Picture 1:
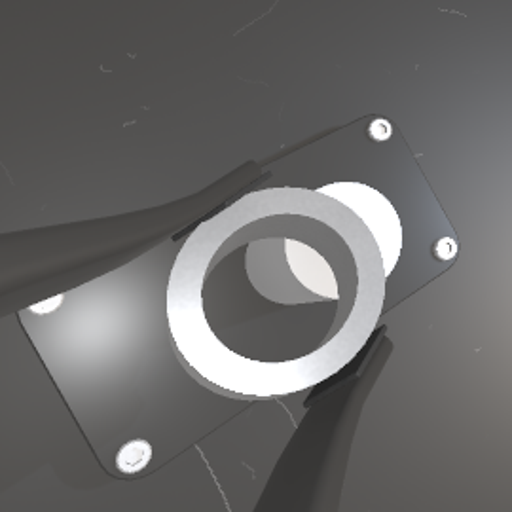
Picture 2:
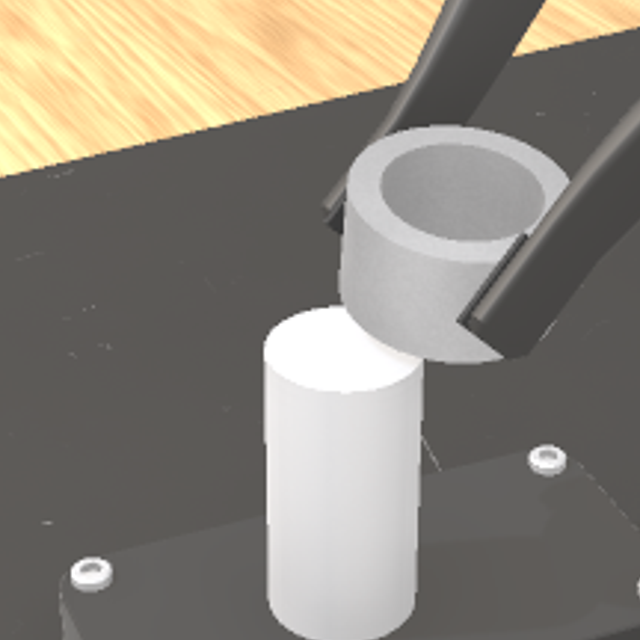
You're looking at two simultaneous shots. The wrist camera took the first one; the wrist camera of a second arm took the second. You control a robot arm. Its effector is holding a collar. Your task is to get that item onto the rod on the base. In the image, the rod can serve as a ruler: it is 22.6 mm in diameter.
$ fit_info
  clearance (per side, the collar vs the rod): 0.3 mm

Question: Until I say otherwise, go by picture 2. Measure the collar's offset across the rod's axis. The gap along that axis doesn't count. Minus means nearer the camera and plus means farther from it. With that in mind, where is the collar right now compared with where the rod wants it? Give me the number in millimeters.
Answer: +9.8 mm
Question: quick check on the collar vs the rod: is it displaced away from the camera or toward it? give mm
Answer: away from the camera, 9.8 mm
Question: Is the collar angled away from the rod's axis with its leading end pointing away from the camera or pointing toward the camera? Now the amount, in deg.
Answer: away, 8°
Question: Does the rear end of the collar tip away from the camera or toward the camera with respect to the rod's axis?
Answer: toward
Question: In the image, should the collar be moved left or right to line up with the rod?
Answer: Left
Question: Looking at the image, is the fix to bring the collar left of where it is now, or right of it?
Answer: The fix is to bring it left.
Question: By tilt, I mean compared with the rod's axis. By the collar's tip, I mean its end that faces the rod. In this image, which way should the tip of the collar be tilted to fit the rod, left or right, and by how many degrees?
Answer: Right, 4 degrees
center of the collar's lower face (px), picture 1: (270, 302)
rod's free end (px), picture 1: (345, 239)
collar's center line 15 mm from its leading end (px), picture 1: (281, 288)
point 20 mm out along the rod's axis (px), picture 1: (377, 228)
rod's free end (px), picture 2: (344, 348)
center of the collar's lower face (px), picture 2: (449, 292)
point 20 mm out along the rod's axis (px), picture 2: (345, 223)
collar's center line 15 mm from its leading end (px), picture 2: (460, 208)
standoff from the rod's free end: 3.8 mm
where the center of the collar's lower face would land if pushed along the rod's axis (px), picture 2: (448, 314)
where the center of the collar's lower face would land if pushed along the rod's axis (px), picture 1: (266, 302)
